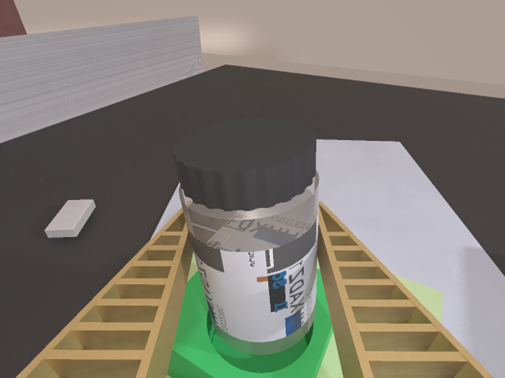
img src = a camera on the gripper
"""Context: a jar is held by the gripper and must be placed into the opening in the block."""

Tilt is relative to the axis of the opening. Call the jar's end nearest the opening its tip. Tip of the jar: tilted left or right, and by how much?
Right by 5°
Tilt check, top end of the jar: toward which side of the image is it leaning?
Left
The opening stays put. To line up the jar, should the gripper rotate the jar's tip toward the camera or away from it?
Rotate the tip 4° away from the camera.
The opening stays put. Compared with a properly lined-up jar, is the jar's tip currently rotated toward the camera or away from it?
The tip is rotated 4° toward the camera.
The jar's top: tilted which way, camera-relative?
Away from the camera.
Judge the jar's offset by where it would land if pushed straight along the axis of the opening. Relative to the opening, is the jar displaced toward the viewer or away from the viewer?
Away from the viewer
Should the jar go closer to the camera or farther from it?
Closer
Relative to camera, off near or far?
Far
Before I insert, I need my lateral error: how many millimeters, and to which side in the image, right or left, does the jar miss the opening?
1.2 mm, right
